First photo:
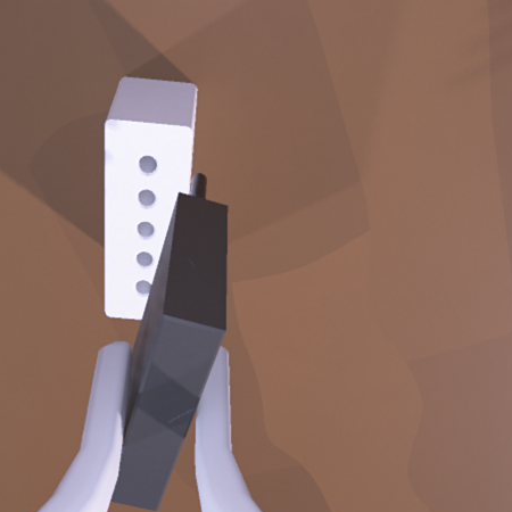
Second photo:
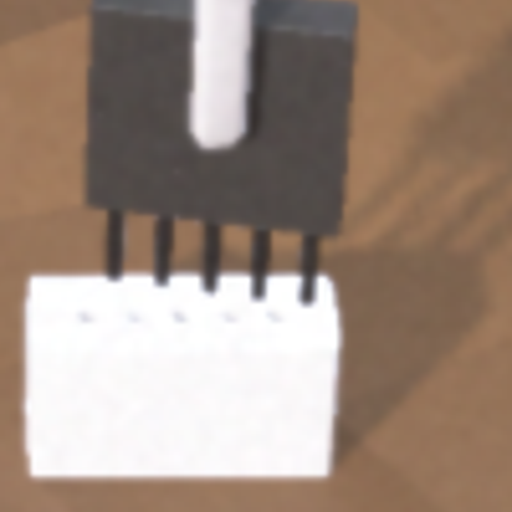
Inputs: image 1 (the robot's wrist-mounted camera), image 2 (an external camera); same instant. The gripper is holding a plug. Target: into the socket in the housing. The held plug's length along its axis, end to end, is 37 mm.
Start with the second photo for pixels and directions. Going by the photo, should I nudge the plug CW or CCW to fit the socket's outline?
Nudge it 12° CCW.
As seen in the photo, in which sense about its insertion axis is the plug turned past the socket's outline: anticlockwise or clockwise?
clockwise
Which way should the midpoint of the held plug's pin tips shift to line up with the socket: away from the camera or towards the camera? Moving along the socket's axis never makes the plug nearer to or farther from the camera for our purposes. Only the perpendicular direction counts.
away
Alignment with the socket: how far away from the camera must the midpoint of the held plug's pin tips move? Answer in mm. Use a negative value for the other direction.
5.2
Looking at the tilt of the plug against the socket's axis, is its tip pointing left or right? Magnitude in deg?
0°
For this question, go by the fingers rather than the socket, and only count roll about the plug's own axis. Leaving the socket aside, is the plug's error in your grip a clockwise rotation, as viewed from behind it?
Yes
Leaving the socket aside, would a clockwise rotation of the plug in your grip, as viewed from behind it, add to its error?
Yes
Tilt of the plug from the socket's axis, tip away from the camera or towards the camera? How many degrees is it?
0°
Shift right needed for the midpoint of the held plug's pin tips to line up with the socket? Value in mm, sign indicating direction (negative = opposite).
-2.7
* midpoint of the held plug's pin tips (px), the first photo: [179, 245]
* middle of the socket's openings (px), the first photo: [145, 230]
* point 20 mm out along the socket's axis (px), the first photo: [131, 304]
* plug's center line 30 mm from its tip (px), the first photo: [164, 380]
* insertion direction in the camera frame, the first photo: [0.02, -0.65, 0.76]
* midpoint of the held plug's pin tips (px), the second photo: [209, 290]
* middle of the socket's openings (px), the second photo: [182, 313]
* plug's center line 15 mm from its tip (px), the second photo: [215, 177]
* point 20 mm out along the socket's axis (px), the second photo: [189, 165]
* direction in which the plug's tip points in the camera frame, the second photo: [0.03, 0.83, 0.55]
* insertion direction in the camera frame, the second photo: [0.03, 0.83, 0.55]
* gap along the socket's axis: 7.7 mm
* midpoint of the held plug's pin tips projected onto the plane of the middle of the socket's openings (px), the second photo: [207, 346]
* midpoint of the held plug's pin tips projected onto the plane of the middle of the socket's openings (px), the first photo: [182, 220]
